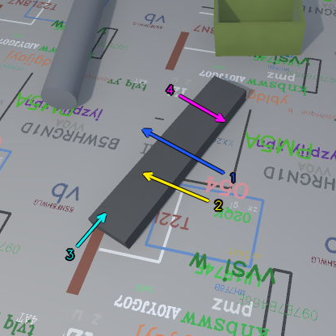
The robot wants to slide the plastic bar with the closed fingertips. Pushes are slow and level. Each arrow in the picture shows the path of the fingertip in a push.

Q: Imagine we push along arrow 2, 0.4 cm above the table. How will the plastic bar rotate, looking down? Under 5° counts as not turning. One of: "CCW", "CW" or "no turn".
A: CW

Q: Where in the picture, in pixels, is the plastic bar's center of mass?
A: (176, 152)

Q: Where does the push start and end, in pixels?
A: From (208, 200) to (144, 174)
